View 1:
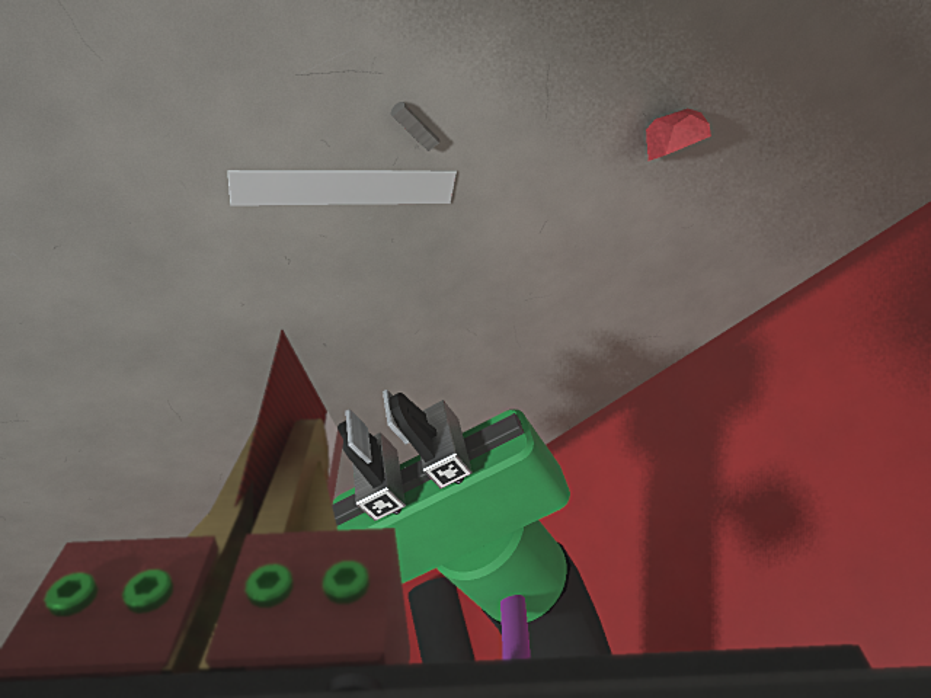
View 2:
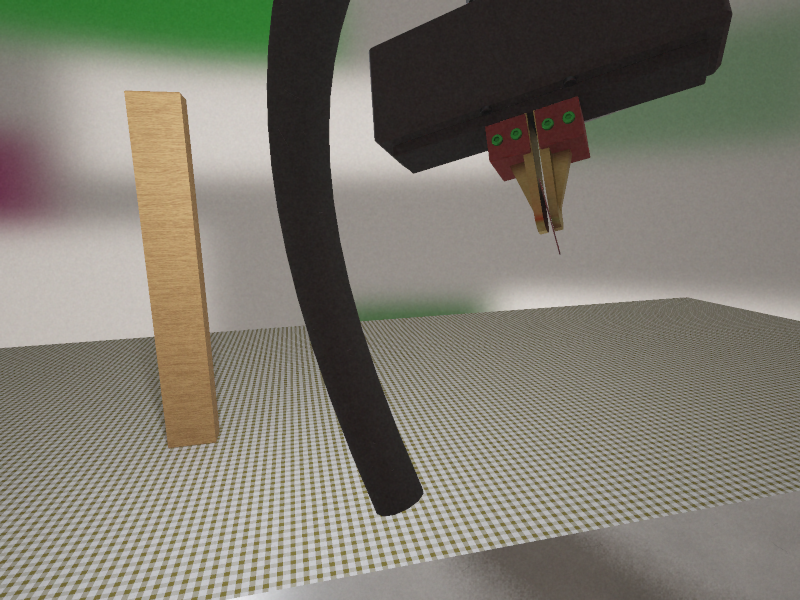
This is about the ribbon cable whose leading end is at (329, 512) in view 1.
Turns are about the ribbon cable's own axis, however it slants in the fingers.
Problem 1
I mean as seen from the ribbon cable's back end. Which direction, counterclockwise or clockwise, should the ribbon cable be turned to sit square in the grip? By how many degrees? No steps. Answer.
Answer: 4° counterclockwise
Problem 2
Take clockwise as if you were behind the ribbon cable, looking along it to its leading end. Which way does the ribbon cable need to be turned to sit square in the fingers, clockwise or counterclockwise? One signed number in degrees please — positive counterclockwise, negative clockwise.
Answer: 4
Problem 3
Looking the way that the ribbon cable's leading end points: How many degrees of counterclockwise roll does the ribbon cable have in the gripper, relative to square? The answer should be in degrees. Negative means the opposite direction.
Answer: -4
